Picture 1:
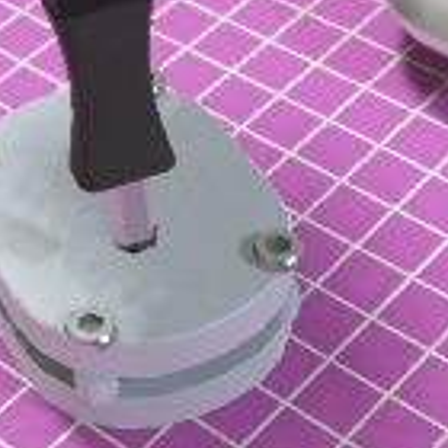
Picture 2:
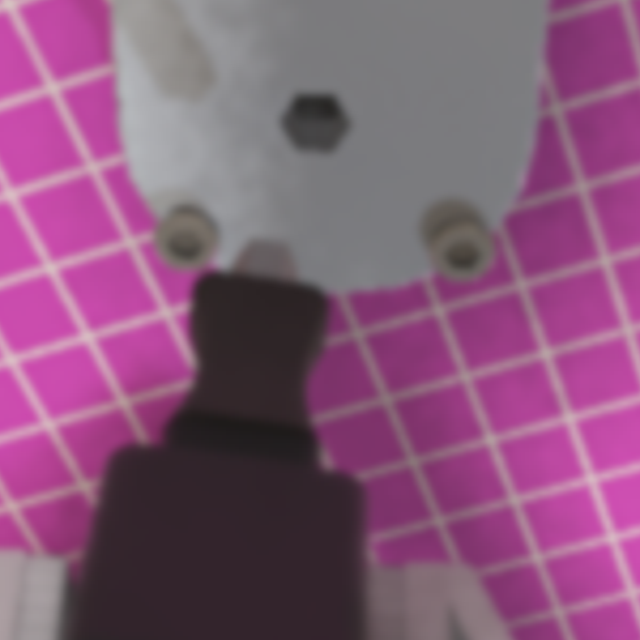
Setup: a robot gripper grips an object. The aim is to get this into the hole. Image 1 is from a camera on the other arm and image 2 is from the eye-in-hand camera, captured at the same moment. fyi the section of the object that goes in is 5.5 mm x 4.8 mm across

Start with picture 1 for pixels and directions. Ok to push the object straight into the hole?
Not yet. Tilt the object's rear end 3° right and 5° toward the camera, pivoting on its tip. Roll it 7° counterclockwise, as seen from its rear end. Move the object 8.6 mm away from the camera. Then slide it straight in.
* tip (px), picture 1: [132, 229]
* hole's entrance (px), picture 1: [134, 235]
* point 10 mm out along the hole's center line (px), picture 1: [129, 174]
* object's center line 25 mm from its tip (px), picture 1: [104, 41]
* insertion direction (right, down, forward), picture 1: [0.09, 0.69, 0.72]
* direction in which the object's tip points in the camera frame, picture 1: [0.14, 0.75, 0.65]
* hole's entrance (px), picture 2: [315, 123]
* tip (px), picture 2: [265, 265]
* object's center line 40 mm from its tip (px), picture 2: [230, 536]
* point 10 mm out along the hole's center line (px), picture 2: [311, 183]
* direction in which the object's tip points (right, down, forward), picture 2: [0.00, -0.56, 0.83]
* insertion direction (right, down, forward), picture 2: [0.00, -0.65, 0.76]
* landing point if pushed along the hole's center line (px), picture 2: [271, 204]
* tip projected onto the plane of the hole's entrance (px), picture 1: [137, 289]
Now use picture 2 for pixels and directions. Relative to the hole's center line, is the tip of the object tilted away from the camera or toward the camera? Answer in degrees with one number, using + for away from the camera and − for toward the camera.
6
